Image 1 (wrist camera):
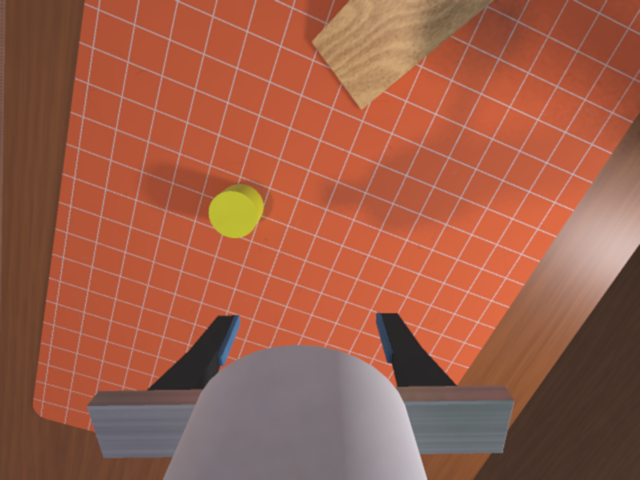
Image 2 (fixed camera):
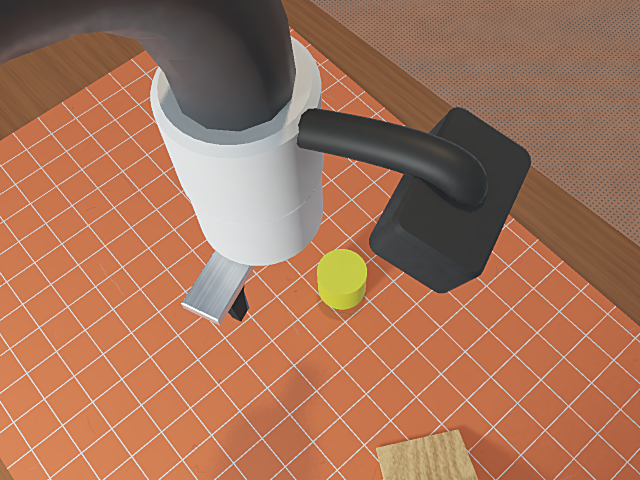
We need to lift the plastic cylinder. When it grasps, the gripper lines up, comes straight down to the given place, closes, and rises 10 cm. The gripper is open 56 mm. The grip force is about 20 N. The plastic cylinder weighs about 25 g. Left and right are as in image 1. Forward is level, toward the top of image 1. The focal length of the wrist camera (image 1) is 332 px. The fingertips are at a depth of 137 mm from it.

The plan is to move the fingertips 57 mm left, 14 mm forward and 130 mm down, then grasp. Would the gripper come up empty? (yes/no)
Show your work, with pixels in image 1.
Open fingertips: [202, 208] and [274, 207]
Their height above the table: 14 mm
Way in: clear.
The fingers overlap it by 14 mm from their tips.
Width at the pads: 34 mm
Once gripped, the pads press on it head-on.
Weight: about 25 g
Center of mass: [237, 210], 2 mm horizontally from the middle of where it's gripped
The pads can hold that.
Answer: no
